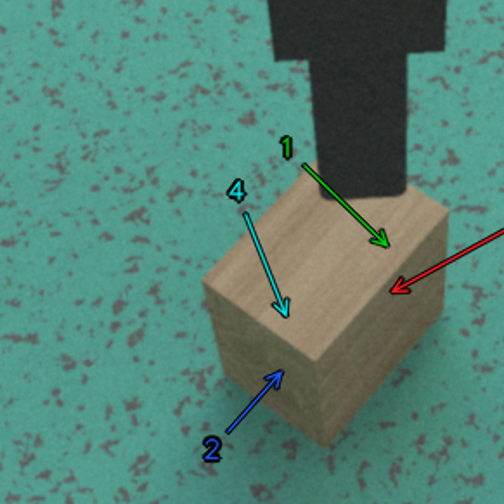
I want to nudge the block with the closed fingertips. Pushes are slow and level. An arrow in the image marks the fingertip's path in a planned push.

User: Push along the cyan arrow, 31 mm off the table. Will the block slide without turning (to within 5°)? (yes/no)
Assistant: no
